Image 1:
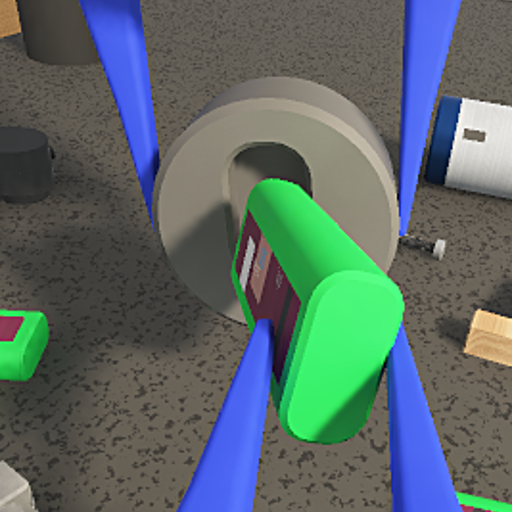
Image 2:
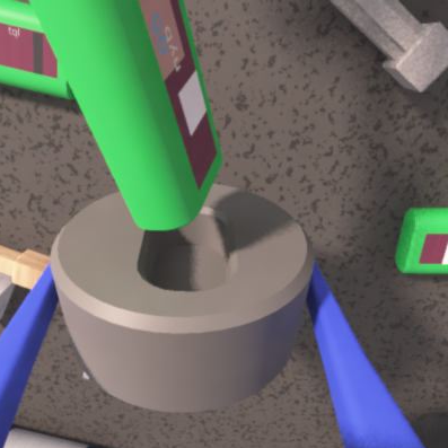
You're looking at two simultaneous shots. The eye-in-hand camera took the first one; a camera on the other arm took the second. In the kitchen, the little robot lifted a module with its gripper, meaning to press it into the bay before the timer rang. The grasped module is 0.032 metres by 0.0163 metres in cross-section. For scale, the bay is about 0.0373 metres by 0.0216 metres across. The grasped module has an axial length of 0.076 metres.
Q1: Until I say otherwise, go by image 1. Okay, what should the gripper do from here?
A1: Tilt the module's rear end 13° left and 12° to the far side, pivoting on its tip. Roll it 18° counterclockwise, as seen from its rear end. Move the module 2.0 mm left. Then slide it straight in.

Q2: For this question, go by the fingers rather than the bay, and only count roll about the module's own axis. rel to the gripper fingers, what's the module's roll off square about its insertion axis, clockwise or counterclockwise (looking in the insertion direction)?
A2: clockwise

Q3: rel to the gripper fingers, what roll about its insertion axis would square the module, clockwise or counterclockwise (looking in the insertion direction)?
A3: counterclockwise
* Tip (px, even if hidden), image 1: (269, 239)
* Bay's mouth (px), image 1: (268, 214)
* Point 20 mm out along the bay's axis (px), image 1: (260, 243)
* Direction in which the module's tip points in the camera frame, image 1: [-0.27, -0.42, 0.86]
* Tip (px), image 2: (182, 191)
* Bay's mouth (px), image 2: (188, 242)
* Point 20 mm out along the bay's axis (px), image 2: (188, 170)
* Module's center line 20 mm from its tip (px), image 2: (155, 112)
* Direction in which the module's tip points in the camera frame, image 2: [0.27, 0.69, 0.67]
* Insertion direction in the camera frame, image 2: [-0.01, 0.80, 0.61]
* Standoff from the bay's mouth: 13.9 mm
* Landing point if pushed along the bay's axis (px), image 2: (183, 238)
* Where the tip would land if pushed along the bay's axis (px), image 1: (274, 219)

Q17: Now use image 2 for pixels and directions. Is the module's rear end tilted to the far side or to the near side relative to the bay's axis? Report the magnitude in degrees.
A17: 7° to the near side

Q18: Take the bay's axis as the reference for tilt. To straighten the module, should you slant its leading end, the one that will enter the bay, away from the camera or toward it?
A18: toward

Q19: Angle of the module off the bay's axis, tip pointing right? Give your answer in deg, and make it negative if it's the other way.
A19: 16
